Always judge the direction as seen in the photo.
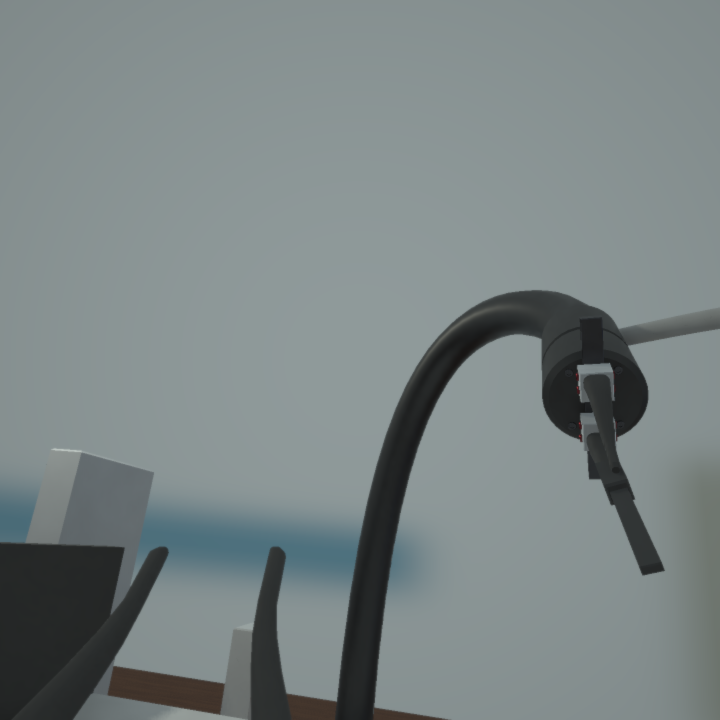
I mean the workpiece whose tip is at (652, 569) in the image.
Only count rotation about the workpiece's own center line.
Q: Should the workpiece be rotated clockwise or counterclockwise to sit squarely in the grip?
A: clockwise
